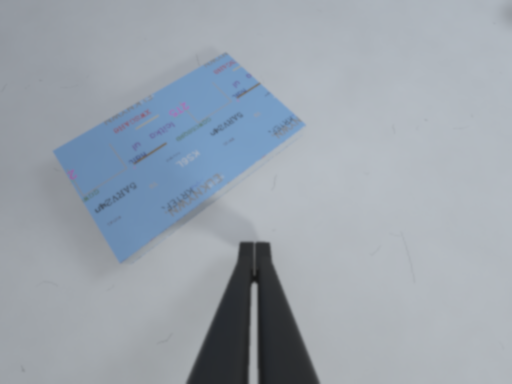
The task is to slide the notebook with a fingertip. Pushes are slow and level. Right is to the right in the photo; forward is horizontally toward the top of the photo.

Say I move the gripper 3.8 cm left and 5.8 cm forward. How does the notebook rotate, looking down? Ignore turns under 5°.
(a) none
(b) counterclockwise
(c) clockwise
a

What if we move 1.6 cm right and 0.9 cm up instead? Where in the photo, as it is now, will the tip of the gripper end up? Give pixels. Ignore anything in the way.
(284, 246)

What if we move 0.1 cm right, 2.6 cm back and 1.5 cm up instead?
(257, 301)
